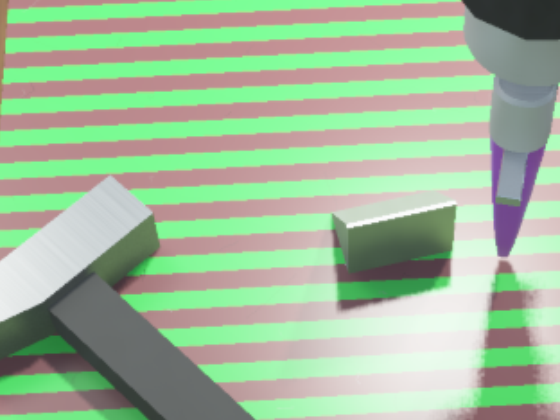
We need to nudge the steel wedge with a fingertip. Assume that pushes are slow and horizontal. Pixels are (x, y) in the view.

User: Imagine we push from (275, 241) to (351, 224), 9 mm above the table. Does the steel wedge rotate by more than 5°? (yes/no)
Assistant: yes
